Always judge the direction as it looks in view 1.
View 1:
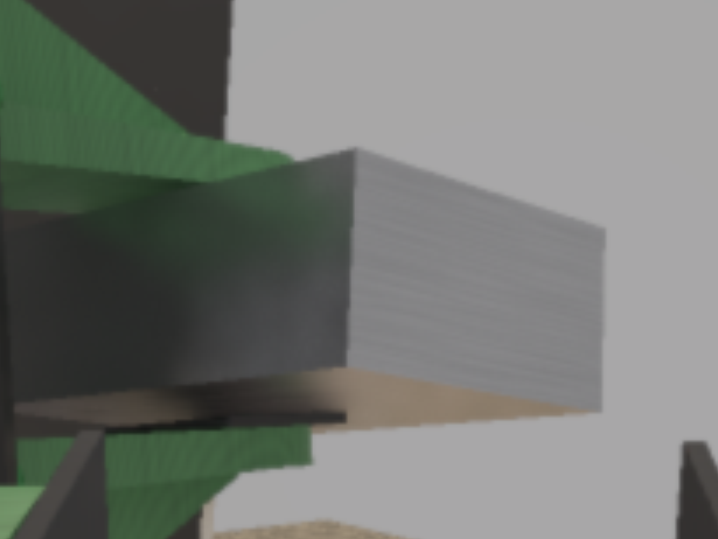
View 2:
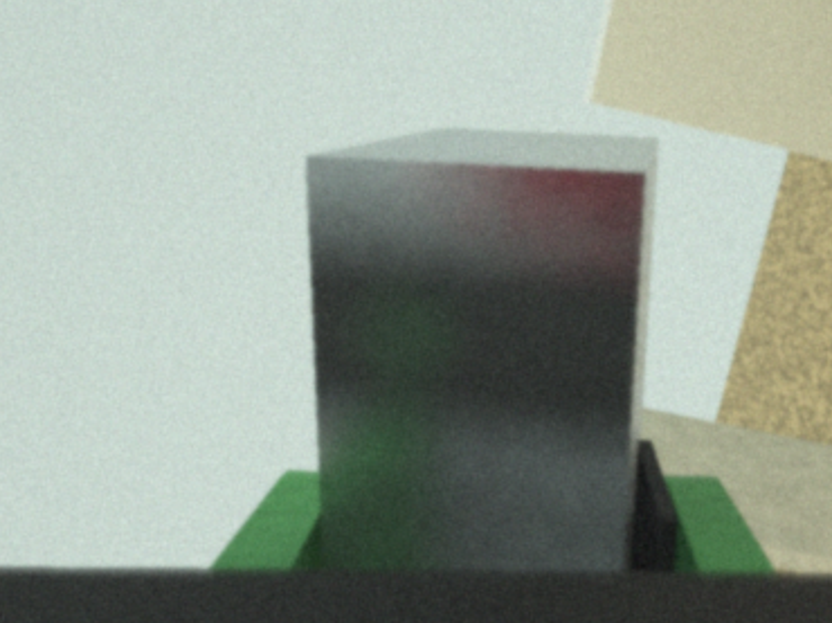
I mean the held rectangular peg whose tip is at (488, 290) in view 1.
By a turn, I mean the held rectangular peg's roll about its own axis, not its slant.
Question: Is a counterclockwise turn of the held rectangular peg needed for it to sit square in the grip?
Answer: Yes
